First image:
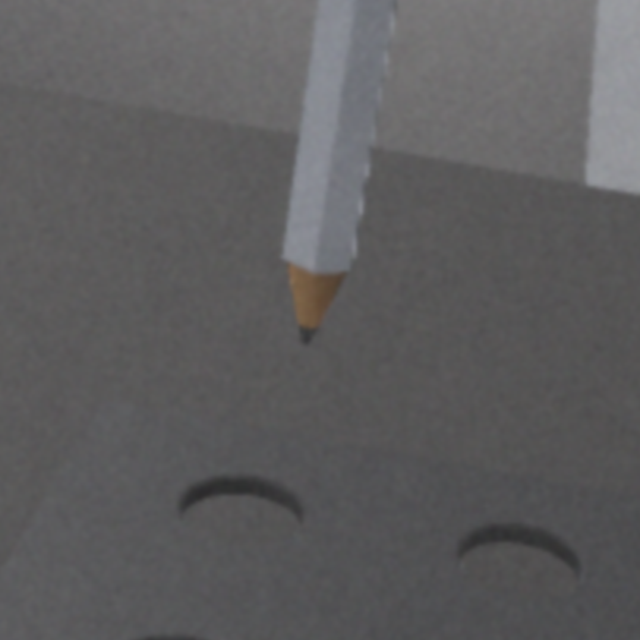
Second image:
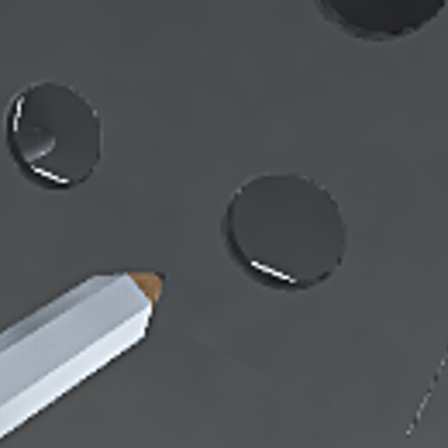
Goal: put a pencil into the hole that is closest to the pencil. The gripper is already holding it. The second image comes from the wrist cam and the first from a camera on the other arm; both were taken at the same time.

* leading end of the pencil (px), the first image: [305, 342]
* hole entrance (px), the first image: [243, 509]
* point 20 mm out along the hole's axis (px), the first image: [255, 366]
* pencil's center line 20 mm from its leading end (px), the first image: [331, 178]
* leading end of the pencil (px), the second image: [163, 276]
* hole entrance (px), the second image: [281, 231]
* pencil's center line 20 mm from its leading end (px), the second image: [75, 334]
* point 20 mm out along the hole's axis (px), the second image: [219, 281]
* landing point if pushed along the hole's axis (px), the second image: [241, 219]
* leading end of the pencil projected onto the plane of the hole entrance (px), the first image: [287, 514]
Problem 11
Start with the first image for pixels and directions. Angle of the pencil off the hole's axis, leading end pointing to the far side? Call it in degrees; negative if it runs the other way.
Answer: 0
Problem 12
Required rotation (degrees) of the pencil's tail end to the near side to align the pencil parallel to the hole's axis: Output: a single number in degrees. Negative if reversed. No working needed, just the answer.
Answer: 0
